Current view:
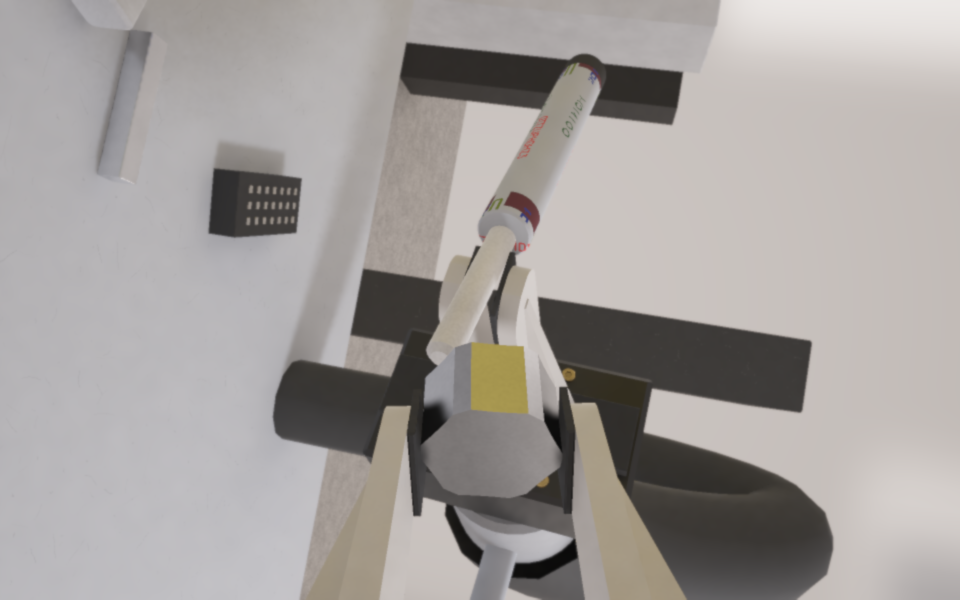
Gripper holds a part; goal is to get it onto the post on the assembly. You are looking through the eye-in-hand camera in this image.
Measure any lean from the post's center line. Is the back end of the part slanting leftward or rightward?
It slants rightward.
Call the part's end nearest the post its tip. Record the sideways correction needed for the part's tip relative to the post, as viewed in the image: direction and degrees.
Right, 16.7°
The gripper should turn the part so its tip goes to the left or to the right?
So the tip goes to the right.
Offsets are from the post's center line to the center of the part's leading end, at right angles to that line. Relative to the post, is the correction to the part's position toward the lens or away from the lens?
Away from the lens
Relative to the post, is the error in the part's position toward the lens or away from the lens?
Toward the lens
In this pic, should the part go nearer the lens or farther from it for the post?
Farther
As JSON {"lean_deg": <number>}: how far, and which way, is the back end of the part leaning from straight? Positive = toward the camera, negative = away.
{"lean_deg": 7.3}
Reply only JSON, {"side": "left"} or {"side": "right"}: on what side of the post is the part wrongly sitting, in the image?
{"side": "right"}
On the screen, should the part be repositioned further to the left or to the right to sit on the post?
It should be repositioned further to the left.
